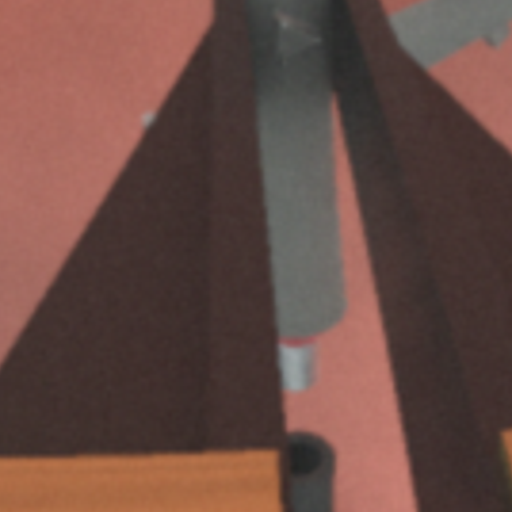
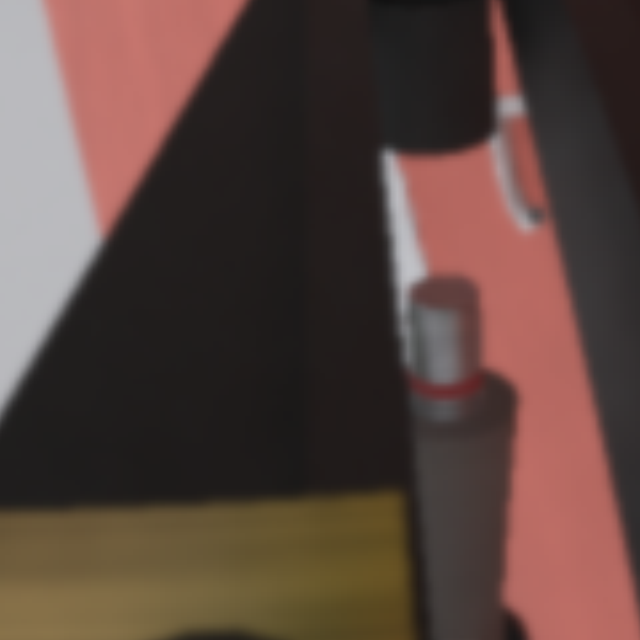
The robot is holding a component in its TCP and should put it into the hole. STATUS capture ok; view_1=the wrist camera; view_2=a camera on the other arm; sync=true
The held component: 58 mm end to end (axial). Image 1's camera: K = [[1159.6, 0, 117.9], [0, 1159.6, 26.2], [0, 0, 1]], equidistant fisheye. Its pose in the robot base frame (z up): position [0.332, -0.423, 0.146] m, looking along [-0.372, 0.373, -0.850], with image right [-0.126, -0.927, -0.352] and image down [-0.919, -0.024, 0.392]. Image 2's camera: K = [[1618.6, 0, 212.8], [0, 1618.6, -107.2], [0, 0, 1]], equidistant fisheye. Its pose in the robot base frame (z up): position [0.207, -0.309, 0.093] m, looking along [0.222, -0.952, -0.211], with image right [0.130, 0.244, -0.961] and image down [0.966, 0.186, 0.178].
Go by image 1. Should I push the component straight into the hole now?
Yes. It's lined up and straight, so guide it straight in.
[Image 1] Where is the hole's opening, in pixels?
[296, 457]
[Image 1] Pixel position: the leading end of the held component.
[295, 374]
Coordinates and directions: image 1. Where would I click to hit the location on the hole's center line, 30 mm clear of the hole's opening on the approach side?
[293, 222]
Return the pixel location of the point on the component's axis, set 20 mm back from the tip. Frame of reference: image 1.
[293, 205]
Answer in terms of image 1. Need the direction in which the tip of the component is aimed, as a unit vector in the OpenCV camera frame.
[0.09, 0.91, 0.40]
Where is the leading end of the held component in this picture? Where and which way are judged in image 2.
[442, 291]
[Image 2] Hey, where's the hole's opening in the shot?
[434, 129]
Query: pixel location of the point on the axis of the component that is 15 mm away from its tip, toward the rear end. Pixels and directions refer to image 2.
[450, 473]
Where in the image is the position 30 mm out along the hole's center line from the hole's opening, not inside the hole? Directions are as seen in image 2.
[452, 510]
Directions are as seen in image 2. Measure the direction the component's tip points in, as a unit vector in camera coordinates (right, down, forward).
[-0.10, -0.96, -0.26]
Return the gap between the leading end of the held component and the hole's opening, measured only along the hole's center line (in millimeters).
12
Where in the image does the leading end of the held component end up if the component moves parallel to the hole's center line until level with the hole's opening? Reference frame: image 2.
[434, 129]
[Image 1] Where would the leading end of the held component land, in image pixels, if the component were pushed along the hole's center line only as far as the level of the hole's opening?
[296, 457]
